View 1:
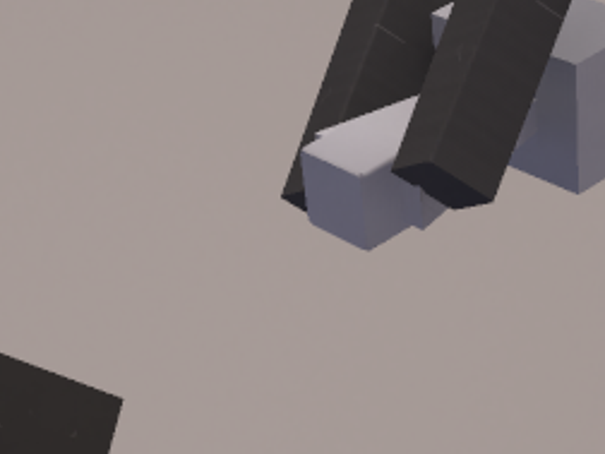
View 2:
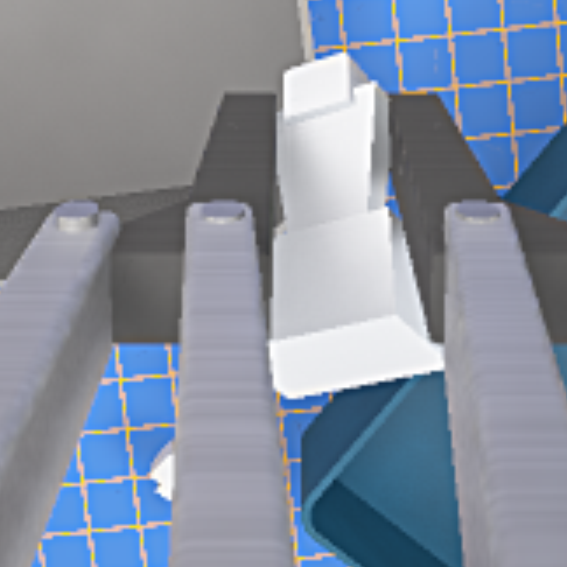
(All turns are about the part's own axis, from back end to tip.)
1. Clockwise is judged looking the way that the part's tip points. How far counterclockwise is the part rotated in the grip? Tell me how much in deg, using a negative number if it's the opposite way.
+29
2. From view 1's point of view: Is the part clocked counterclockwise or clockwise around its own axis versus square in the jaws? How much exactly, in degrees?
clockwise, 29°
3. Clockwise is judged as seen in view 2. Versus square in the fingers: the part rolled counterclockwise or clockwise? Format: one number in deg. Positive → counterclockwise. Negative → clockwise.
+29
